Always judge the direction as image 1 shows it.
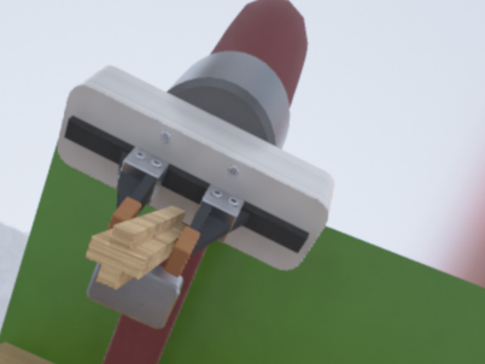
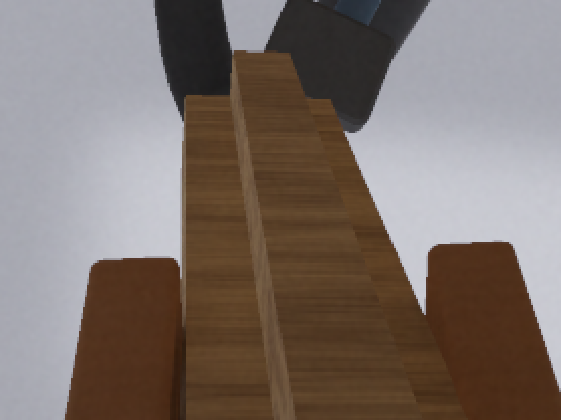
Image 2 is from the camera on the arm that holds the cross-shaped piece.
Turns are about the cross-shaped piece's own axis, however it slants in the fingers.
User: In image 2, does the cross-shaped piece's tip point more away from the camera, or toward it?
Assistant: away
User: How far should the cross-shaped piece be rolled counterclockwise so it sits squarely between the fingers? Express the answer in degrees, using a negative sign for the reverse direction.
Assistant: -5
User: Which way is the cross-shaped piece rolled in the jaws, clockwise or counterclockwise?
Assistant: counterclockwise
